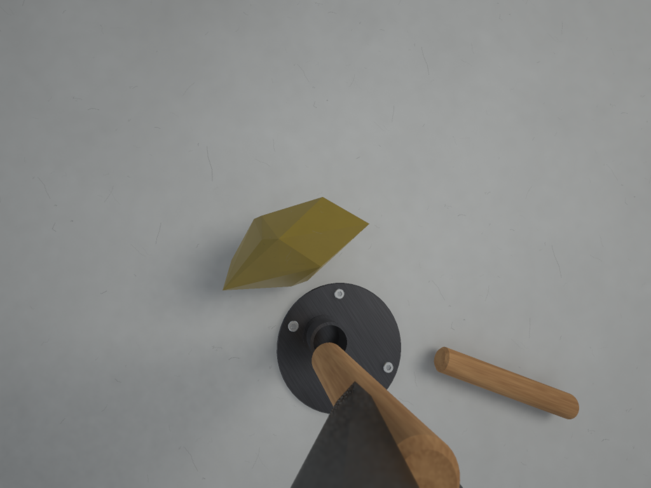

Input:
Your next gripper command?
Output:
Tilt the gripped peg's rear end 2° left and 2° toward the top of the picture, pivoting on its tip. Move the gripped peg 4.1 mm right and 5.5 mm toward the top of the picture. Then guide it straight in.
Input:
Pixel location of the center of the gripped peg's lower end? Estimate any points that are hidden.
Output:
[327, 359]
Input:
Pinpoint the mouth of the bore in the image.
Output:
[330, 342]
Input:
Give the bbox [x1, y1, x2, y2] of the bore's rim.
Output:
[313, 325, 347, 360]
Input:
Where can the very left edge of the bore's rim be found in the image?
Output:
[313, 342]
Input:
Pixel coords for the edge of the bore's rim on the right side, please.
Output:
[347, 342]
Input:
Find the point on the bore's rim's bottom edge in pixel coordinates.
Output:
[330, 360]
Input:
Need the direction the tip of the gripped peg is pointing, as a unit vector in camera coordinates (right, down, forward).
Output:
[-0.18, 0.12, 0.98]
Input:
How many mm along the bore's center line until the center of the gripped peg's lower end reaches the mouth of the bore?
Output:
Can't tell exactly when looking along the axis: about 14 to 33 mm. A side view would help.
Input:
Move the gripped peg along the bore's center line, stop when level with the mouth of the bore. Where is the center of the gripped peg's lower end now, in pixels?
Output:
[323, 353]
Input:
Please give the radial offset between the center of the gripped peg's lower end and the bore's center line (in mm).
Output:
6.9 mm
